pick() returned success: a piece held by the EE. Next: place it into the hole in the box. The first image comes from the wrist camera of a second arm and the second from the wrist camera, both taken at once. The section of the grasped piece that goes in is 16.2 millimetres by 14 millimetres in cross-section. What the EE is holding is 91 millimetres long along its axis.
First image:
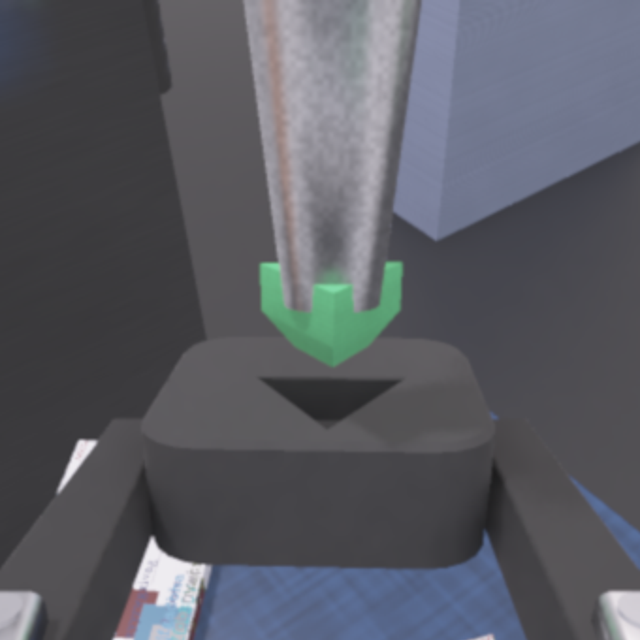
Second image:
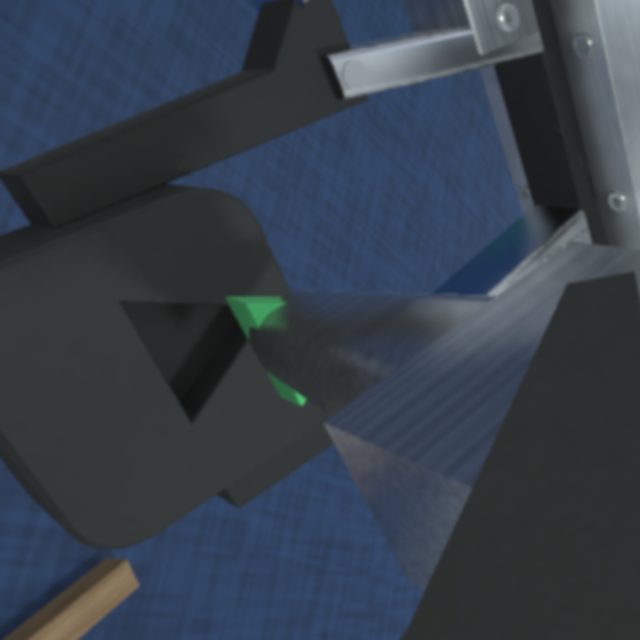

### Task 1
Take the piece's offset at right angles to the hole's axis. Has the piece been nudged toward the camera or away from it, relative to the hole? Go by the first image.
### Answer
Toward it

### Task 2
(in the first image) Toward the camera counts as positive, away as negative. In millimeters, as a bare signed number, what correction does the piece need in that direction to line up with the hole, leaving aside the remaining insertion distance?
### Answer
-7.2

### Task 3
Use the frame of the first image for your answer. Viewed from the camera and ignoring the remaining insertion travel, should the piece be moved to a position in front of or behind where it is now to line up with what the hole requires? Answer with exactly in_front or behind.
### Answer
behind

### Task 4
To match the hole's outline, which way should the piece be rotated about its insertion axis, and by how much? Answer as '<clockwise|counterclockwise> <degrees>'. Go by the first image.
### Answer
clockwise 2
